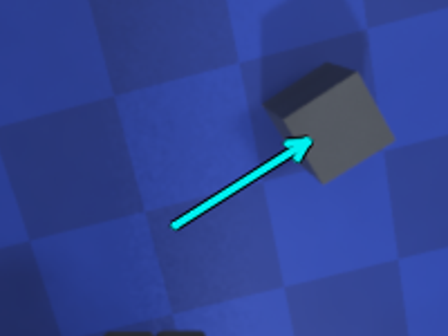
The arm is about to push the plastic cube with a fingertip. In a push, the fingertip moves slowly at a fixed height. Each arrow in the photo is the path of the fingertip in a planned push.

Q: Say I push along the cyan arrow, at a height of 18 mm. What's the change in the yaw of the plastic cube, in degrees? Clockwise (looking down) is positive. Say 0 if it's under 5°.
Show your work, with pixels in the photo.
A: The push goes from [174, 225] to [307, 141].
In the photo, it goes mostly right.
The center of mass is at [325, 121]. Projected to the push's height, it's at [333, 126].
The push's line passes through the center of mass.
Pushing right, through the center of mass, slides it with almost no turn.
Answer: 0
